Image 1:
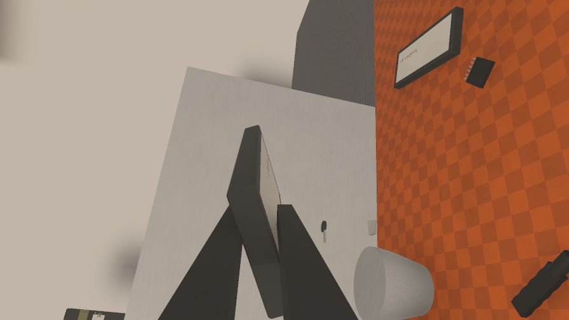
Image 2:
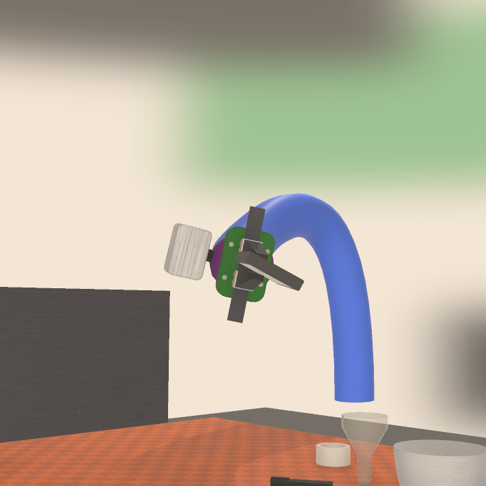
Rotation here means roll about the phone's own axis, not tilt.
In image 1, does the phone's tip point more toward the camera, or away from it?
Away
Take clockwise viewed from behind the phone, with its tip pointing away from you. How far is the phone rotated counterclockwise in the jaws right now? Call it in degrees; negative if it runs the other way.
+17
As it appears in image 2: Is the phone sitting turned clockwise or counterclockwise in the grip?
Clockwise
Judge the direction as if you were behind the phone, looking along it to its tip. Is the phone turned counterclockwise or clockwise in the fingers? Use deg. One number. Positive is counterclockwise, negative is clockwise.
+17
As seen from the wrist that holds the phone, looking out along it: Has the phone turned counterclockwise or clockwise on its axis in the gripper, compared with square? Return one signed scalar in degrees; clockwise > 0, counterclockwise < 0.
-17
